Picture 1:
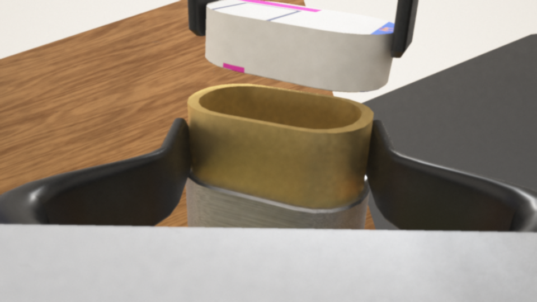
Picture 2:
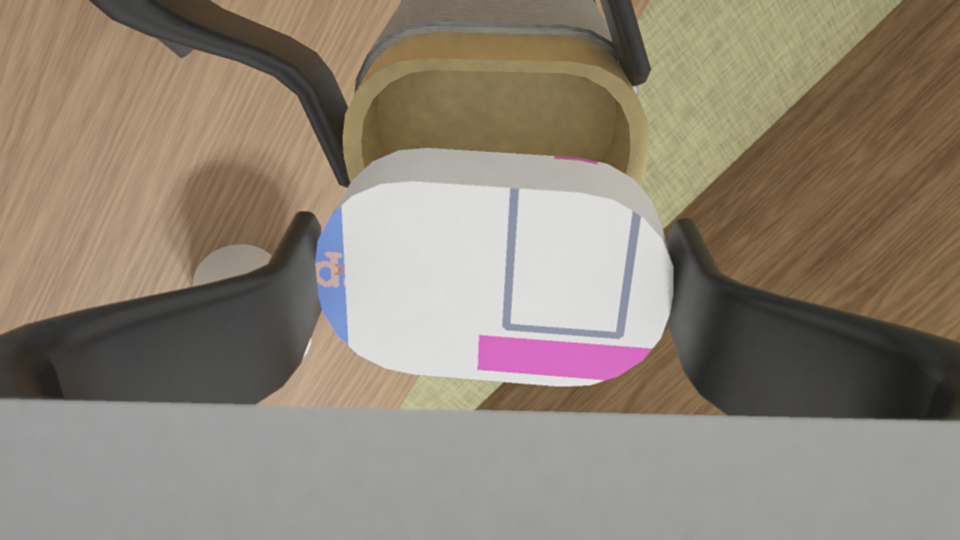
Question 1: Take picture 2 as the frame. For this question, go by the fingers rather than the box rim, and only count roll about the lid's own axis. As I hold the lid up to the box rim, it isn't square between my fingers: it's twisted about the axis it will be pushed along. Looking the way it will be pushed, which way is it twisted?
Clockwise

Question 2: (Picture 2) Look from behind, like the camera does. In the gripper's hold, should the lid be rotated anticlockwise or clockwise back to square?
It should be rotated anticlockwise by 2 degrees.

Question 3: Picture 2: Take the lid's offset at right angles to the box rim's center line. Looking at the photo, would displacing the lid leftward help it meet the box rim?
Yes

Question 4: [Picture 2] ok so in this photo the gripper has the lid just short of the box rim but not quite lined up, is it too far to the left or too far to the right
too far to the right

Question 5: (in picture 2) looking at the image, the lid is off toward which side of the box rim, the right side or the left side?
the right side

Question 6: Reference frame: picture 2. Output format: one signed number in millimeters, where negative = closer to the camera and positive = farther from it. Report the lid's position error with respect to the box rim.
13.4

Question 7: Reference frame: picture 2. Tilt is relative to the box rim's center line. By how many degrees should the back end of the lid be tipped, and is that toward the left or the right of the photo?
4°, toward the right.

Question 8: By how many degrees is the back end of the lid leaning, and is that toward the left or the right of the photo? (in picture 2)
4°, toward the left.

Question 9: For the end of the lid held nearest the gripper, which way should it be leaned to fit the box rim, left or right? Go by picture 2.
right
